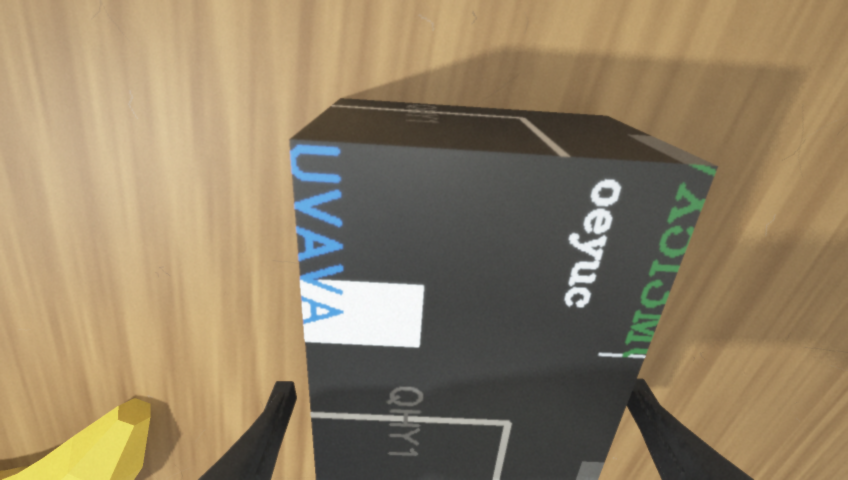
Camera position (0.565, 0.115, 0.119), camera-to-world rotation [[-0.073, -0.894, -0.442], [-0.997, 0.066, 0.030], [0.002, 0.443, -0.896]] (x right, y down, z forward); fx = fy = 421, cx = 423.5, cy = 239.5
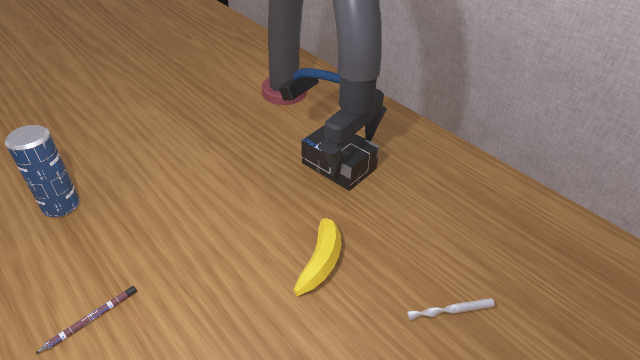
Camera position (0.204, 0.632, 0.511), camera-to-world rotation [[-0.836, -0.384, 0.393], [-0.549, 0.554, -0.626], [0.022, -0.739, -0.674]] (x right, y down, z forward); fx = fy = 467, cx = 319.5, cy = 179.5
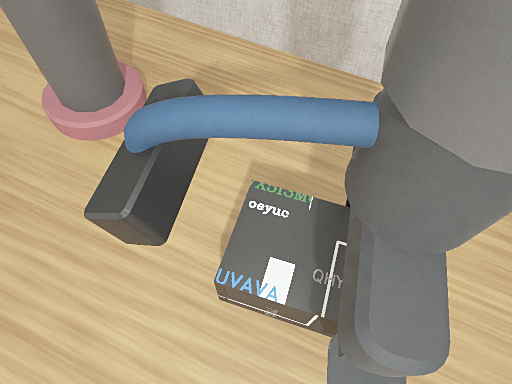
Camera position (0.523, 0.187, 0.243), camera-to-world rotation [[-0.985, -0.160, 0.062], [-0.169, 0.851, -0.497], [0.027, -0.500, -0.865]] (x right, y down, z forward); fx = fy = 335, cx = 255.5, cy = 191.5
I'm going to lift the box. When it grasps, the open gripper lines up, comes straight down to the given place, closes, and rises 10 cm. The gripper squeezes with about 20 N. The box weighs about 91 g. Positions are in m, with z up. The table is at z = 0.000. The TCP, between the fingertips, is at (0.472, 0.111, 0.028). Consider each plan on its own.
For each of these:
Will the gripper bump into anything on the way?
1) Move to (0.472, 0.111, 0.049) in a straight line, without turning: No
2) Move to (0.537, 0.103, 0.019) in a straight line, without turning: No
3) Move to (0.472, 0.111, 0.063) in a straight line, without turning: No
